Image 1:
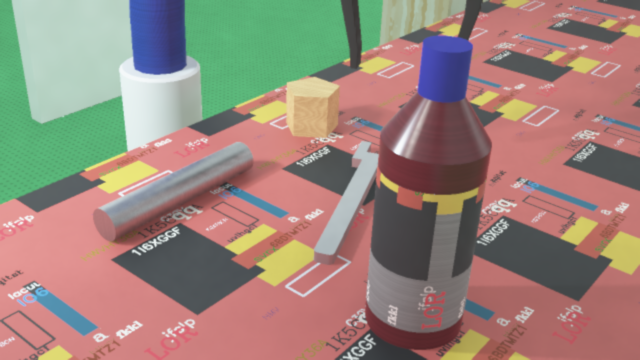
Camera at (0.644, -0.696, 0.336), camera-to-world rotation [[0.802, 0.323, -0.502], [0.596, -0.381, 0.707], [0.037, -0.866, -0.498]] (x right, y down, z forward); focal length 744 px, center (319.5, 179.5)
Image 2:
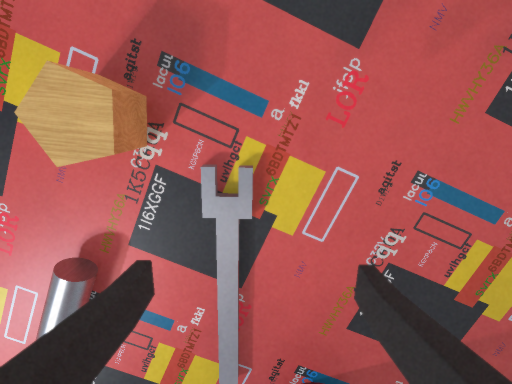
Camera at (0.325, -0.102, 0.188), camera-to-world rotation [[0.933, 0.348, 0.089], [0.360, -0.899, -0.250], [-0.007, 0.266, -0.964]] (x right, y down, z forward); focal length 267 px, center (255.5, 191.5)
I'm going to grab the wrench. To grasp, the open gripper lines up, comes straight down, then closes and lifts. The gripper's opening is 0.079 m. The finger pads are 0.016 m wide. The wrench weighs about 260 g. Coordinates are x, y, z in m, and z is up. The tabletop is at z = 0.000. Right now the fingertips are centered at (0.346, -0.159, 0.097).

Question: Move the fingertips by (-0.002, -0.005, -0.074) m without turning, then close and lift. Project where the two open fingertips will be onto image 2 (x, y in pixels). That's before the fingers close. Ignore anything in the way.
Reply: (190, 219) and (310, 221)

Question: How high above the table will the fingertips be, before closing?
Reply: 0.023 m

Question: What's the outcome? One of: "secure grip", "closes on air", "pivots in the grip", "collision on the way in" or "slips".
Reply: closes on air

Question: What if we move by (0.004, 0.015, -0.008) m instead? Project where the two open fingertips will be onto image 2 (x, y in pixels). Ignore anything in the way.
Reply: (181, 238) and (375, 242)

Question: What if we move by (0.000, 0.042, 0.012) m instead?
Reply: (174, 187) and (432, 192)

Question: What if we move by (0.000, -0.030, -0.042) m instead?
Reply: (167, 277) and (306, 280)

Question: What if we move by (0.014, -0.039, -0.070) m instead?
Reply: (197, 272) and (313, 275)

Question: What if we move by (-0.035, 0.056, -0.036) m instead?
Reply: (142, 108) and (315, 111)

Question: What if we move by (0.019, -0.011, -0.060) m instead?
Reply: (214, 246) and (341, 248)

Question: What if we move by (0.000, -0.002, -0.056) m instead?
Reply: (187, 226) and (320, 229)

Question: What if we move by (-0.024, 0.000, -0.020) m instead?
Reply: (118, 235) and (292, 238)
